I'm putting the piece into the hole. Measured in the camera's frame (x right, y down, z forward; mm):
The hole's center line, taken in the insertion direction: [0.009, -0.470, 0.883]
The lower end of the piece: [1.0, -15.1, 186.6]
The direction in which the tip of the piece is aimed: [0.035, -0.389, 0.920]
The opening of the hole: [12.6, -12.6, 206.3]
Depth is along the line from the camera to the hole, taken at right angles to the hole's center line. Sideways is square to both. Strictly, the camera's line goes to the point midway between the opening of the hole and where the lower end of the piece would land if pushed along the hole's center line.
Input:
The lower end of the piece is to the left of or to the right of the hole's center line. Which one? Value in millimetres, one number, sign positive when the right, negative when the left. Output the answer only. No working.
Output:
-10.6

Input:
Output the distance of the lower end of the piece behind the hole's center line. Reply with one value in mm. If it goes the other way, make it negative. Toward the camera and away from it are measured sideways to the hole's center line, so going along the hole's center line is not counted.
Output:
-12.1

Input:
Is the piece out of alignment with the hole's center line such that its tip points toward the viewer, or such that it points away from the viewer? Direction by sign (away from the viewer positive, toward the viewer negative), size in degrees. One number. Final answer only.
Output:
5

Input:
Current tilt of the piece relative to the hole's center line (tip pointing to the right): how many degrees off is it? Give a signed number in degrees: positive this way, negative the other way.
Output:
1
